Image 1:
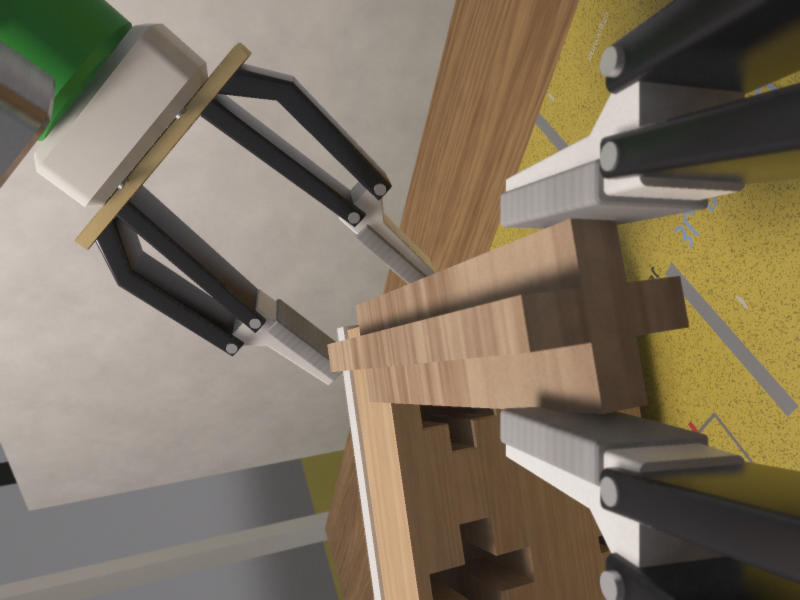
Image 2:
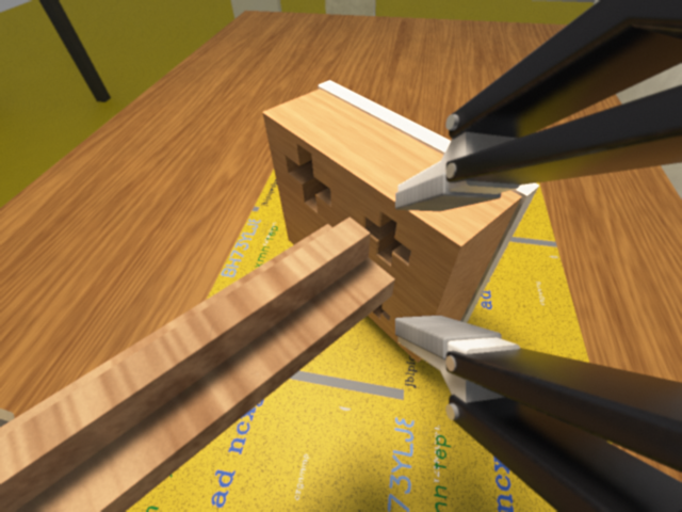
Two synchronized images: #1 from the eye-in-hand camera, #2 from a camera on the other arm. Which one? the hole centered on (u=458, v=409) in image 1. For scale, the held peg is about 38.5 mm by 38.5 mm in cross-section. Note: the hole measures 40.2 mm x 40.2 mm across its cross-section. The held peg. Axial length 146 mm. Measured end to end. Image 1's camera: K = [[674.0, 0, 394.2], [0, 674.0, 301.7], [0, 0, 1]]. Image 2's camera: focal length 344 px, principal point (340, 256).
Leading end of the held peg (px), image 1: (375, 351)
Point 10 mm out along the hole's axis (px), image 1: (466, 409)
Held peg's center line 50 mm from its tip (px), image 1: (423, 343)
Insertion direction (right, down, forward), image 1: [-0.34, 0.12, 0.93]
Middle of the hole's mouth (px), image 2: (385, 240)
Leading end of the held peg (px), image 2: (358, 258)
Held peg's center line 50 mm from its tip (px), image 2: (253, 333)
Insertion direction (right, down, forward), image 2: [0.76, -0.51, 0.41]
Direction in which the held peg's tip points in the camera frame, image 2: [0.75, -0.52, 0.41]
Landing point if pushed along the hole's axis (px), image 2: (447, 196)
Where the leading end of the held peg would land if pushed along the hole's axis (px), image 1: (338, 357)
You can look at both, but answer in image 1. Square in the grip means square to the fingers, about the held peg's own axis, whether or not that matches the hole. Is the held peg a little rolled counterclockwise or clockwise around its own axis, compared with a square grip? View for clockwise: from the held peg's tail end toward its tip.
Counterclockwise
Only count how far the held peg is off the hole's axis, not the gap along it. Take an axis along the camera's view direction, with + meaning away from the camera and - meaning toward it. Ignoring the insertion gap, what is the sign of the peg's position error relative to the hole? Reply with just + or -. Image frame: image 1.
-
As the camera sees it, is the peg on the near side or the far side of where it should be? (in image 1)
the near side
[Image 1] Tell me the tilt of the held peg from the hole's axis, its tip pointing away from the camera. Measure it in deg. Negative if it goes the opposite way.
0
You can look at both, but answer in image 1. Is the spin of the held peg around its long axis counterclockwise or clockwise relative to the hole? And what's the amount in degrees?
0 deg
